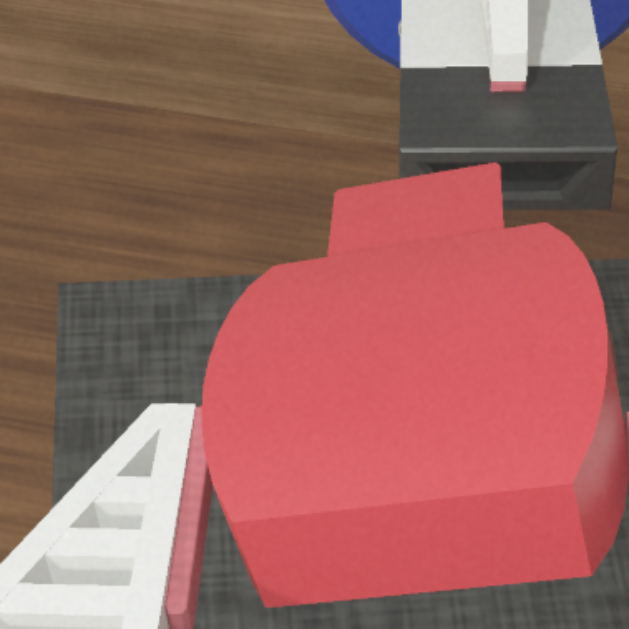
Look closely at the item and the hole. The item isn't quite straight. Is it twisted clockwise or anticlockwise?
anticlockwise
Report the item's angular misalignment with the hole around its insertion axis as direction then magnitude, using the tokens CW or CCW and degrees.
CCW 12
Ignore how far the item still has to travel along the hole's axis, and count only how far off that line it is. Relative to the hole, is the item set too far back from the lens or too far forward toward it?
Too far forward toward the lens, 11 mm.
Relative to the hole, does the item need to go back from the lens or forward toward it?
Back from the lens, 11 mm.
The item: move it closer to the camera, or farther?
Farther
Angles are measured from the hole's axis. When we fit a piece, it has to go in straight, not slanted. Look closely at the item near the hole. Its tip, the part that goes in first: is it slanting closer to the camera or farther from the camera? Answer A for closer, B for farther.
B
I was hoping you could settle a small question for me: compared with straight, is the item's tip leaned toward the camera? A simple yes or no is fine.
No
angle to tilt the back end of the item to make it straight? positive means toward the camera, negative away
-4°
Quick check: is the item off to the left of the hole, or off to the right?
It's off to the left.
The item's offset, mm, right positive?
-10 mm
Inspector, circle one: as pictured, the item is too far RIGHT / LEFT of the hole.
Left
